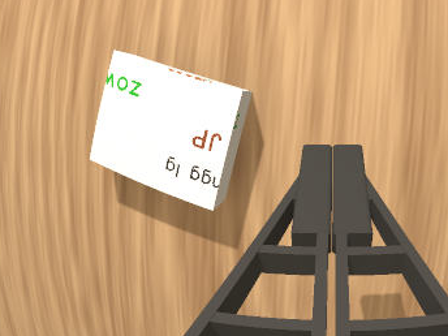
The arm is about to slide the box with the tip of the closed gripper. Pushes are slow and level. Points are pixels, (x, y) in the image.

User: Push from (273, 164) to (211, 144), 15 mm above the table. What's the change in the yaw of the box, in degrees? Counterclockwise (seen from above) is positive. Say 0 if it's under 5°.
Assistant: 0
